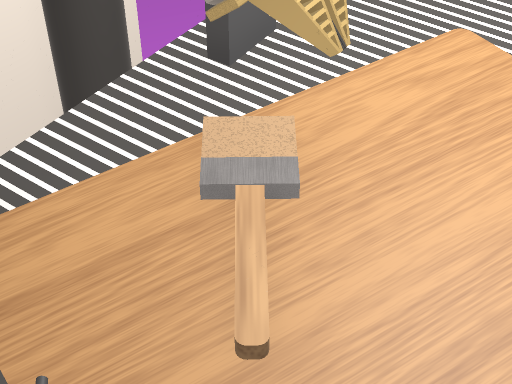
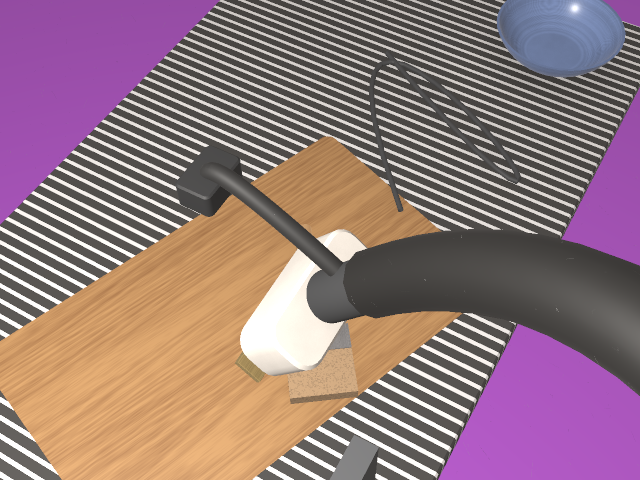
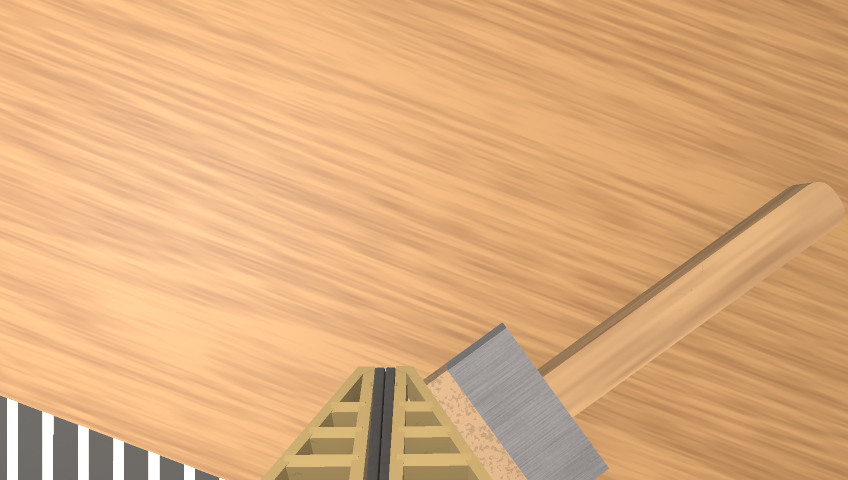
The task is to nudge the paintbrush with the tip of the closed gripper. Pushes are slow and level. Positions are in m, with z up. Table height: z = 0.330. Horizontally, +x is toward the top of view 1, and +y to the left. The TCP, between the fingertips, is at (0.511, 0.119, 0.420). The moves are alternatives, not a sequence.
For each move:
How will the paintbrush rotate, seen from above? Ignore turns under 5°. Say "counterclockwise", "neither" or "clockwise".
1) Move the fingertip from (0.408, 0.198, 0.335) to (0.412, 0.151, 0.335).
counterclockwise
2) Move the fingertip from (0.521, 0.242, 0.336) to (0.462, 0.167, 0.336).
counterclockwise
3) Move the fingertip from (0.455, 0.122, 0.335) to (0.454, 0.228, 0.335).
clockwise
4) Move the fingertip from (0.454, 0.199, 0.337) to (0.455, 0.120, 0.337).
counterclockwise
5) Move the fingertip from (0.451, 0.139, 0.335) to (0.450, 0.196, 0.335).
clockwise
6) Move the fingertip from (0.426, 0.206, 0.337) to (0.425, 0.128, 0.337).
counterclockwise
